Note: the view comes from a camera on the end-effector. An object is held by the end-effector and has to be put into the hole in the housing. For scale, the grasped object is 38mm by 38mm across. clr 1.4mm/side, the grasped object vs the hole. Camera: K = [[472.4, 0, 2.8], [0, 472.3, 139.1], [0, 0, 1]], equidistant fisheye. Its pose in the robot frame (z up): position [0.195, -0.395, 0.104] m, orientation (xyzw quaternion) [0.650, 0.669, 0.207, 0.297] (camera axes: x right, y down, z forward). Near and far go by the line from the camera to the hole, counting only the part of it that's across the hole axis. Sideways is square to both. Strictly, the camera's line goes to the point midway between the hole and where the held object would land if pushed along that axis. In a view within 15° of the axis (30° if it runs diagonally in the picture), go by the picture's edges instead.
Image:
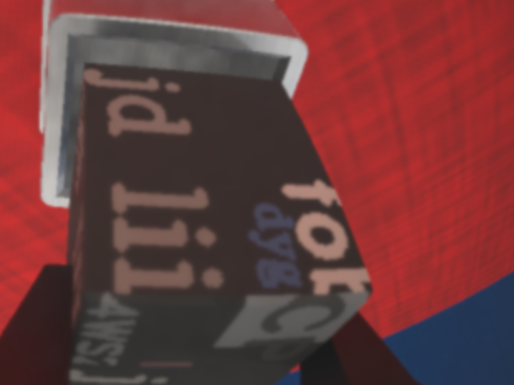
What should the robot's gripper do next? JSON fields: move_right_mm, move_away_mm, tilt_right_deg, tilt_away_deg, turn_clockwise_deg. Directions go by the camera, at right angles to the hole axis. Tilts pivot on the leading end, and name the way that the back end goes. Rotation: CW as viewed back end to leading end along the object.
{"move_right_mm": 0.0, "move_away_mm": 0.0, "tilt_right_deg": 0, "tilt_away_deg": 0, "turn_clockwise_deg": 0}
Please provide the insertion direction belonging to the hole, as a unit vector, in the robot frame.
[0.00, 0.00, -1.00]
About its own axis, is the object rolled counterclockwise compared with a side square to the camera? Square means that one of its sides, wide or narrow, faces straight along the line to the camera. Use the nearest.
No
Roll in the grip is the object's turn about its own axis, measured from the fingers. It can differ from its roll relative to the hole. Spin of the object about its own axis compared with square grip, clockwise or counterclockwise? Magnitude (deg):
0 deg
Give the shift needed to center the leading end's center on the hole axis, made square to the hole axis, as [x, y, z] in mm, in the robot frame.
[0.0, 0.0, 0.0]
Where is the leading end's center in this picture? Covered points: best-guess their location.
[167, 146]
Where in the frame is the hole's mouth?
[165, 134]
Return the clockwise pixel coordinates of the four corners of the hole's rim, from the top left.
[76, 41], [282, 62], [225, 202], [63, 193]
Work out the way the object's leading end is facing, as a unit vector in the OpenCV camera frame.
[0.13, -0.66, 0.74]
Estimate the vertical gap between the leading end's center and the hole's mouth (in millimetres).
3.8 mm
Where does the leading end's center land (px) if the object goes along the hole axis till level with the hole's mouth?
[165, 134]
